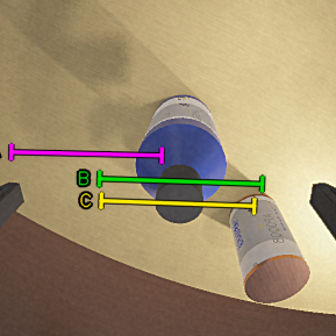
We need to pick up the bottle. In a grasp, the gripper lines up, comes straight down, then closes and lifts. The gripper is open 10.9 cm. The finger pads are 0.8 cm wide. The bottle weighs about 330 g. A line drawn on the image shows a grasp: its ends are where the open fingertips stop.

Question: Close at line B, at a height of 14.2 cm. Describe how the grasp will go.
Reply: It's held firmly, and lifts cleanly.
